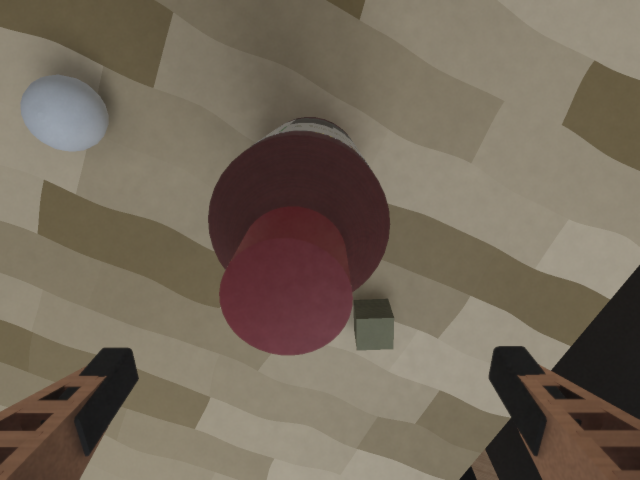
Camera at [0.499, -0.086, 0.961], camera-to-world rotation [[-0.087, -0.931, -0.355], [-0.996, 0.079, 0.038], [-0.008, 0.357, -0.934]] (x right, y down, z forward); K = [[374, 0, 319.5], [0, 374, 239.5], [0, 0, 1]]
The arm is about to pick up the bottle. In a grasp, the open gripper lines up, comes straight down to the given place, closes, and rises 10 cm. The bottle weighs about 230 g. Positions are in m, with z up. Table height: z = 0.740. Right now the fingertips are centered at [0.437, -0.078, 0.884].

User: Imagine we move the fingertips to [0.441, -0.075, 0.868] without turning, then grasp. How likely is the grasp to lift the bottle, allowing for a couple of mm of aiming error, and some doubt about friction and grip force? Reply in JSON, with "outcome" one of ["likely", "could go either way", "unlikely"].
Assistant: {"outcome": "unlikely"}

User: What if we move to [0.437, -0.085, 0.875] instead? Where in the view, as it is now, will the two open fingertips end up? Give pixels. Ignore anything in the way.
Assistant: [173, 341] and [499, 339]
